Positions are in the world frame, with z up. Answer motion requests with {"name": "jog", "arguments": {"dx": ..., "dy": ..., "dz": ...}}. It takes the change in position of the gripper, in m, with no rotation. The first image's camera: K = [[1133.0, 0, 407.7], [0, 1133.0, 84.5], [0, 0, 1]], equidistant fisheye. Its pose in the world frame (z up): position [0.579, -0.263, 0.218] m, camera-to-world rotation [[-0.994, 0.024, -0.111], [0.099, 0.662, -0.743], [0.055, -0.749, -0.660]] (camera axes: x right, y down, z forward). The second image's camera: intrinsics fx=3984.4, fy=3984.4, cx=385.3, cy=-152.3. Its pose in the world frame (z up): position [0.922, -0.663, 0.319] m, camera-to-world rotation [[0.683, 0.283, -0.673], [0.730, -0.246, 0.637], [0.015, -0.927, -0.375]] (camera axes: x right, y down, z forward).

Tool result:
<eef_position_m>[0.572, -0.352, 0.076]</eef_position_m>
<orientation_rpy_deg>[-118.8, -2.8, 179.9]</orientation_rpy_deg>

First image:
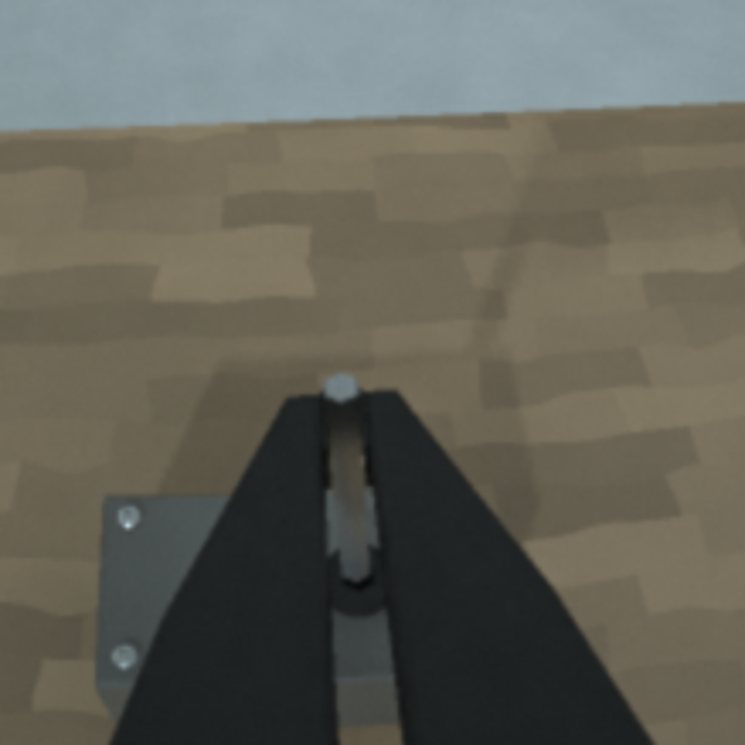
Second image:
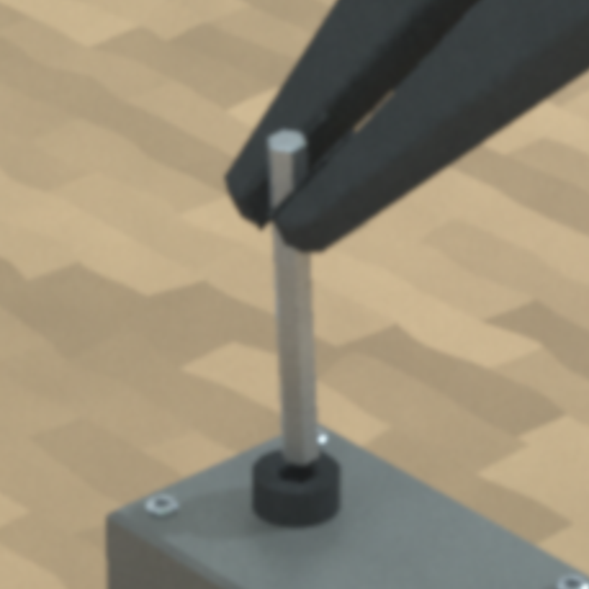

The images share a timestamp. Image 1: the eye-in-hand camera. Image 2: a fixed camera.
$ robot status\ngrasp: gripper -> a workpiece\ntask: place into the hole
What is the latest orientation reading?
[-118.8, -2.8, 179.9]

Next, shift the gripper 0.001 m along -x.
{"name": "jog", "arguments": {"dx": -0.001, "dy": 0.000, "dz": 0.000}}
